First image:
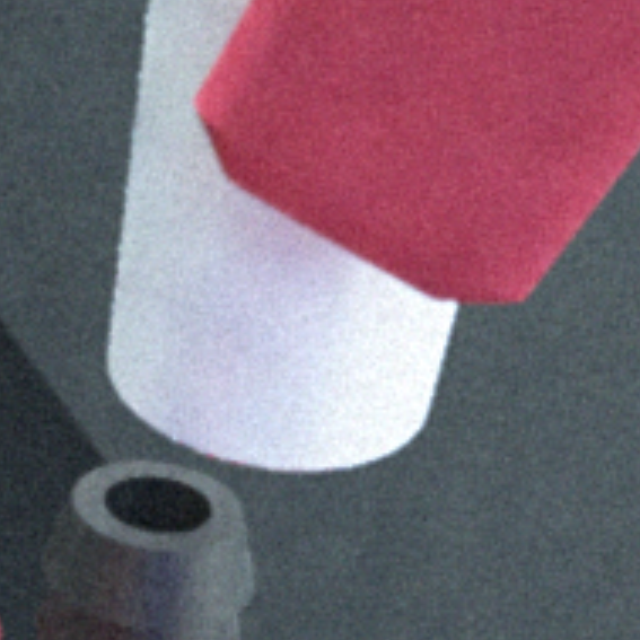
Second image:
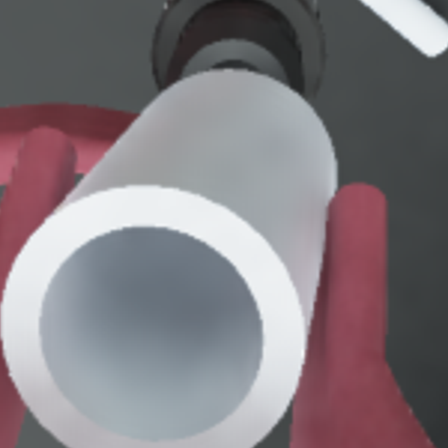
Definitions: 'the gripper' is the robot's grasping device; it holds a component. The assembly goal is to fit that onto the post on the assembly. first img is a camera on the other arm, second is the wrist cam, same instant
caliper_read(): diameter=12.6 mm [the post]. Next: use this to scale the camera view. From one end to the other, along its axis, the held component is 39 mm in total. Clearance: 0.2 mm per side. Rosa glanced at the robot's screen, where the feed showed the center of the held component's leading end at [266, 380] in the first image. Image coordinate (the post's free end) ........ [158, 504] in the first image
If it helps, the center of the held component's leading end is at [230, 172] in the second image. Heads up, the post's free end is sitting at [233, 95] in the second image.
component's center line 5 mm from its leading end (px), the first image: [282, 298]
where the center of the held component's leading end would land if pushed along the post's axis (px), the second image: [232, 149]
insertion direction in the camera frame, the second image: [0.08, -0.25, 0.96]
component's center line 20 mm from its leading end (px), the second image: [196, 240]
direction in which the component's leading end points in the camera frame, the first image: [-0.10, 0.74, 0.66]

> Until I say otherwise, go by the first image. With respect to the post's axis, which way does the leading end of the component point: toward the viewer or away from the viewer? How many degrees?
5 degrees away

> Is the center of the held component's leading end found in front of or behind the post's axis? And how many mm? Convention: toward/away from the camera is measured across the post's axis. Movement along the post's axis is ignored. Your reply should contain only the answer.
1 mm behind

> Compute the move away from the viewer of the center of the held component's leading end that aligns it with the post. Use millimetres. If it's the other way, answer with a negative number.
-1
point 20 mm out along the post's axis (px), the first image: [209, 162]
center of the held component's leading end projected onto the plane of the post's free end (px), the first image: [242, 510]
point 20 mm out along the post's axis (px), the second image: [226, 148]
